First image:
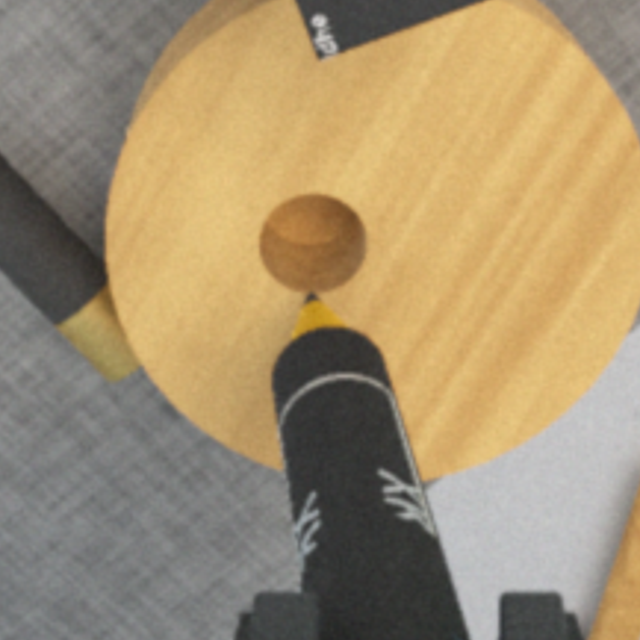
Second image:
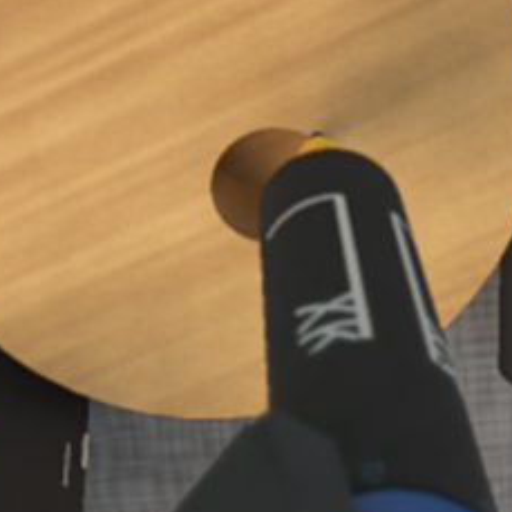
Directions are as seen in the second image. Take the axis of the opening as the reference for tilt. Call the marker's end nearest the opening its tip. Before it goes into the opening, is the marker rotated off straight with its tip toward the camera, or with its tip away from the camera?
It's rotated with its tip away from the camera.

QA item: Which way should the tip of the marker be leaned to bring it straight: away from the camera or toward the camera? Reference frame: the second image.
The tip should be leaned 3° toward the camera.

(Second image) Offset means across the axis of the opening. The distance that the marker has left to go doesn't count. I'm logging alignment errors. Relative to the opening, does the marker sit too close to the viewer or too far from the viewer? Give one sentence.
It sits too close to the viewer.

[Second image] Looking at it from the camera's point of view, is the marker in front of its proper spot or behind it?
front

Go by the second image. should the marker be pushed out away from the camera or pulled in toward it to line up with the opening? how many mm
pushed out away from the camera, 5.8 mm

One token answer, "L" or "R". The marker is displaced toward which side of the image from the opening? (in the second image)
R

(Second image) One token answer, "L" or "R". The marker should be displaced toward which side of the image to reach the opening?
L

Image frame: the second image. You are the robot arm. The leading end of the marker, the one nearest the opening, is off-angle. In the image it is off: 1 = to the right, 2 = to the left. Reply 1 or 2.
1

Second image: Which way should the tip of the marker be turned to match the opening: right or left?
Left
